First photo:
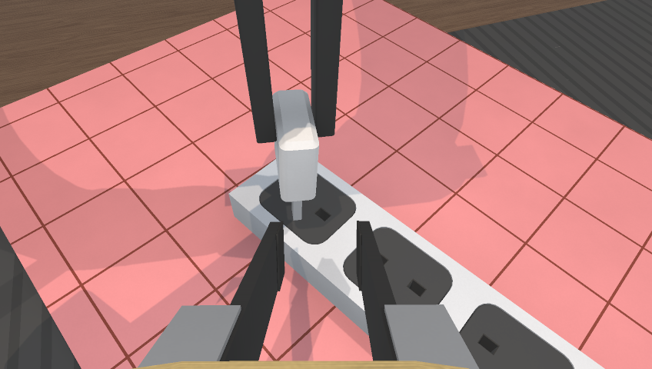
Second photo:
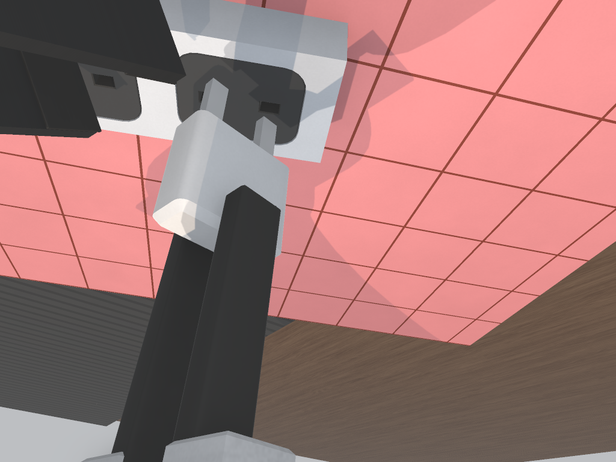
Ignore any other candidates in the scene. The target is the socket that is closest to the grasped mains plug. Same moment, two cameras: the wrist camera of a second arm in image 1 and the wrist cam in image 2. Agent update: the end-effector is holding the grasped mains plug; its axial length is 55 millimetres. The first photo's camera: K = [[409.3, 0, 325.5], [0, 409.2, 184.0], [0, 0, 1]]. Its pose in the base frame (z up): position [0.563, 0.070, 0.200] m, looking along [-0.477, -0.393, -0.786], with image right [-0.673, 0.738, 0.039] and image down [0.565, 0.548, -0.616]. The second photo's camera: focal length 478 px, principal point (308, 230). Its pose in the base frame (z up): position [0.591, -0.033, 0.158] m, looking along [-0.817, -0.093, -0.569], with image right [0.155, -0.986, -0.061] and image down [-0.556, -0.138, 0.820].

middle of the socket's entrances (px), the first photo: (307, 202)
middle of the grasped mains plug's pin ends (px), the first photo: (294, 198)
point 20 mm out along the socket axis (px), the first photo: (307, 178)
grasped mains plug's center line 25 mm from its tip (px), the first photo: (294, 164)
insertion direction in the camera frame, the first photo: [-0.04, 0.62, 0.79]
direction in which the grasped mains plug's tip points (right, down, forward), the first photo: [-0.06, 0.65, 0.76]
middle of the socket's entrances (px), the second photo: (239, 103)
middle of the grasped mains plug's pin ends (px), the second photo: (243, 104)
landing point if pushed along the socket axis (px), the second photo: (246, 87)
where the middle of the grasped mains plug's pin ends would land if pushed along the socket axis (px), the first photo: (294, 208)
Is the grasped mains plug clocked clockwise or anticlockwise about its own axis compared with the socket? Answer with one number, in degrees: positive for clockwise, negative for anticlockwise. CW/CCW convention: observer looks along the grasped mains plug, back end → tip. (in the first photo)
38
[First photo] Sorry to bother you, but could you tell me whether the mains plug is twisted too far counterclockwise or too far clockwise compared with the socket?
Clockwise
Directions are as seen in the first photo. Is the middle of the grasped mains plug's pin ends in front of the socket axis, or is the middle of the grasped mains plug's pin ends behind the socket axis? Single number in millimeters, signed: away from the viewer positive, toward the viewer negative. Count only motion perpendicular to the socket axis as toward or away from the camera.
-4
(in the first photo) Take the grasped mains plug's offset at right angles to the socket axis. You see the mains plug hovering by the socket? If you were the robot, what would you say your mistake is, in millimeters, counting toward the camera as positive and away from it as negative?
+4 mm
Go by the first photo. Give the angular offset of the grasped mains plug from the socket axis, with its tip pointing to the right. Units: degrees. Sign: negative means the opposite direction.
-2
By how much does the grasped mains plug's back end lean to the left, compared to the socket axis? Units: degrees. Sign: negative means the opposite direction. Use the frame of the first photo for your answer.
-2
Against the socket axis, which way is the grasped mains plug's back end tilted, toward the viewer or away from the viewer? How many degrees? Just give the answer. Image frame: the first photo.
3 deg away
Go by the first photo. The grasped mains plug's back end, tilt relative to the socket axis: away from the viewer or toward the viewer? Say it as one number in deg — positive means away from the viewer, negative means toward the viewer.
3
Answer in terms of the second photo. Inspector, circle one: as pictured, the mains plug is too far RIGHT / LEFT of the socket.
Right
